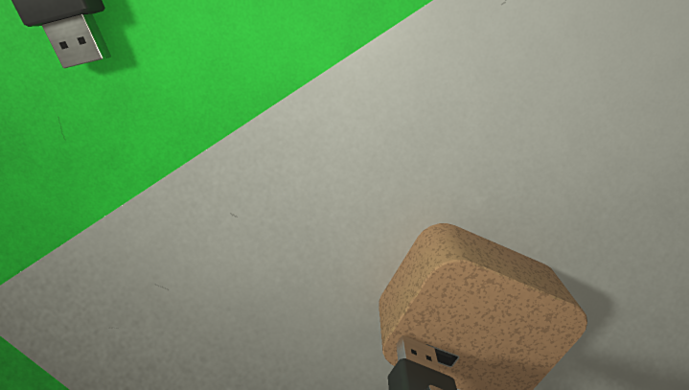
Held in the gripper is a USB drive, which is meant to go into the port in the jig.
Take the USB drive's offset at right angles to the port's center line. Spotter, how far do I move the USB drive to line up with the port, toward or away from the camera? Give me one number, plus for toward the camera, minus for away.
-7.5 mm

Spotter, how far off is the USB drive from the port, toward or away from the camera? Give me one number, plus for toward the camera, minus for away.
+7.5 mm

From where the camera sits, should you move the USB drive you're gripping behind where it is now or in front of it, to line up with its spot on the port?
Behind

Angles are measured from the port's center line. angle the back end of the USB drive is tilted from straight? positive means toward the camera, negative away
+3°

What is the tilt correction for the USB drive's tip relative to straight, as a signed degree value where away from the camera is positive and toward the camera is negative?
-3°

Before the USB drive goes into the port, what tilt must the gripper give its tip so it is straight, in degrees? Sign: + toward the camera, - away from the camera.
+3°

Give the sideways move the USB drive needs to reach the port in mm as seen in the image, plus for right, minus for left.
+6.8 mm
